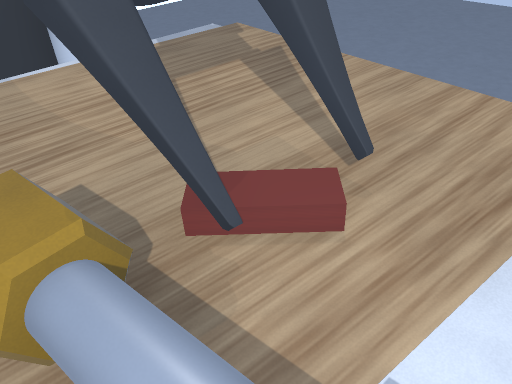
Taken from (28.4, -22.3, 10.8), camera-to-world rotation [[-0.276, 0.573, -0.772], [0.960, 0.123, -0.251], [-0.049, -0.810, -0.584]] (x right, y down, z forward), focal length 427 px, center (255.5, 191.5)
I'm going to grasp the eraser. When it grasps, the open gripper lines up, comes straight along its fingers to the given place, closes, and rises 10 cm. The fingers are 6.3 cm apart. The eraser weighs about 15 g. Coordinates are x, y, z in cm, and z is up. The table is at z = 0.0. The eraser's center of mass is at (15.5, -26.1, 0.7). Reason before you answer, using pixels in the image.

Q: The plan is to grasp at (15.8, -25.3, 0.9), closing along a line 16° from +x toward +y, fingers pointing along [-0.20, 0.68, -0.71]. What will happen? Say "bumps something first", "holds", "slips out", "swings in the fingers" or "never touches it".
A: Open fingertips: (278, 159) and (286, 261)
Their height above the table: 0.9 cm
Way in: clear.
The fingers overlap it by 0.9 cm from their tips.
Width at the pads: 2.3 cm
Once gripped, the pads press on it head-on.
Weight: about 15 g
Center of mass: (263, 200)
The pads can hold that.
Answer: holds
